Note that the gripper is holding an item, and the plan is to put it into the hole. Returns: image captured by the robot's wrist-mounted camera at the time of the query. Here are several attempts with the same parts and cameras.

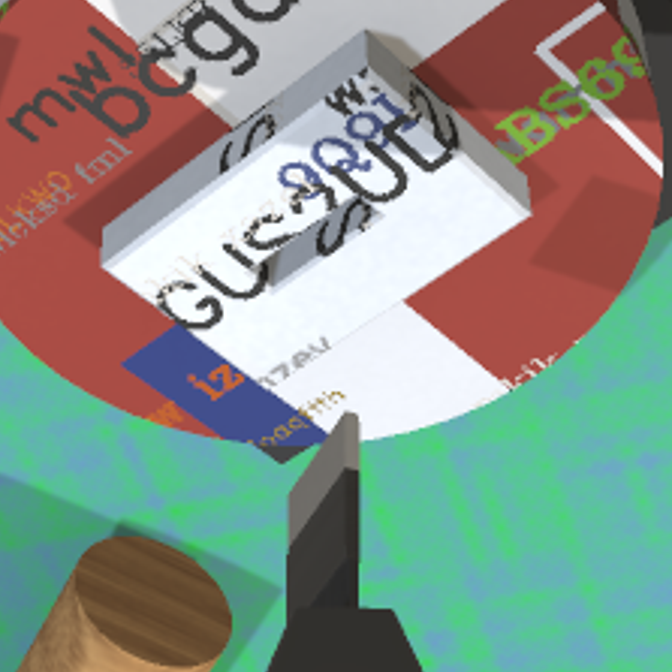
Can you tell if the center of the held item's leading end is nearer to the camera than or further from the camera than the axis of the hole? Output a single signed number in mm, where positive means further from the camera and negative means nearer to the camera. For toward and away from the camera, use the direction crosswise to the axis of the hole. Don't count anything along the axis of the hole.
-3.9

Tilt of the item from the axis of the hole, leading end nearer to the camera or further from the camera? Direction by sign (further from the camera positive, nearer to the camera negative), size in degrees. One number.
-3
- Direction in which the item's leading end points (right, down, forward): [0.03, -0.80, 0.60]
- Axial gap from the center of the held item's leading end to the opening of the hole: 21.9 mm

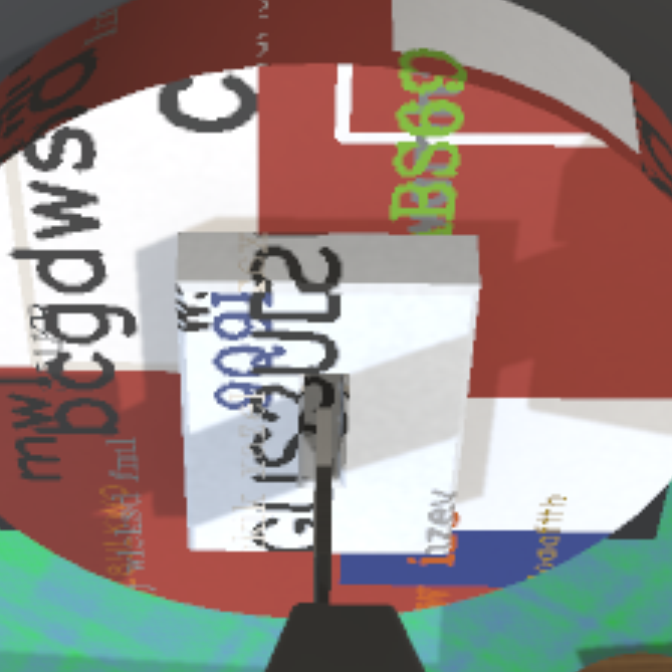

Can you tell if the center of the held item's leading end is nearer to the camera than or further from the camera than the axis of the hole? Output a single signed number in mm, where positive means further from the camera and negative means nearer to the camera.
0.0

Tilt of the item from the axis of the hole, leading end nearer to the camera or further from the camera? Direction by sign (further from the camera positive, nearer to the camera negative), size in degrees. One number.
0
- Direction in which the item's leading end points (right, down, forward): [0.03, -0.80, 0.60]
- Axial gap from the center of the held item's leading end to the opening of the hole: 1.7 mm

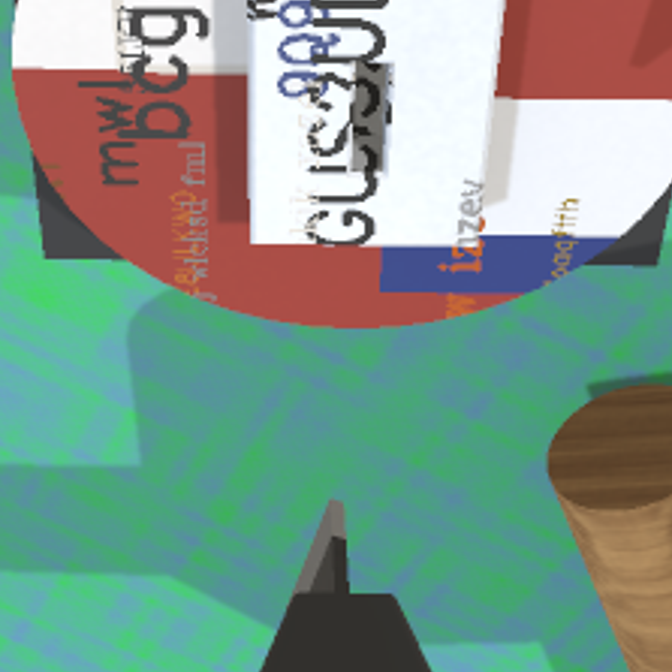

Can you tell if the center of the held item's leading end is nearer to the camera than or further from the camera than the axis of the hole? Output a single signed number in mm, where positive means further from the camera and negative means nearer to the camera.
6.1

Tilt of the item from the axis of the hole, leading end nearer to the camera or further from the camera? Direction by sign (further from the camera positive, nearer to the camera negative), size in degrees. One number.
20
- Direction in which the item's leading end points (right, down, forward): [0.01, -0.54, 0.84]
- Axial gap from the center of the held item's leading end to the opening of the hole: 30.9 mm
